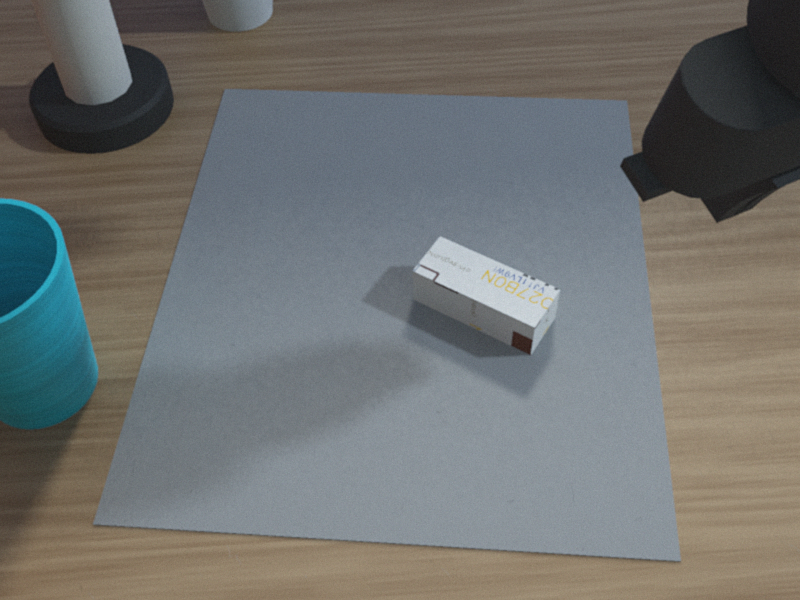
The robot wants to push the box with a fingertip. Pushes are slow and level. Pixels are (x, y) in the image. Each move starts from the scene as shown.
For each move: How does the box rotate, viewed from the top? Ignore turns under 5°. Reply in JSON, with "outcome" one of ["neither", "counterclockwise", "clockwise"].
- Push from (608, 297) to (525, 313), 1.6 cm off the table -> {"outcome": "clockwise"}
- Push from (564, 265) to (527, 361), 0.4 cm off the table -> {"outcome": "clockwise"}
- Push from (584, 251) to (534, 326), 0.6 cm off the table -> {"outcome": "clockwise"}
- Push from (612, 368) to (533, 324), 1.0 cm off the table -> {"outcome": "neither"}
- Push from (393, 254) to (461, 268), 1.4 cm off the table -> {"outcome": "clockwise"}
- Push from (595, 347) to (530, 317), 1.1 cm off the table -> {"outcome": "neither"}
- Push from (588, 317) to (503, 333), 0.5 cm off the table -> {"outcome": "clockwise"}
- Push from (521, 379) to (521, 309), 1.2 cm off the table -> {"outcome": "counterclockwise"}
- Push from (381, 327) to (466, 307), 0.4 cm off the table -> {"outcome": "clockwise"}
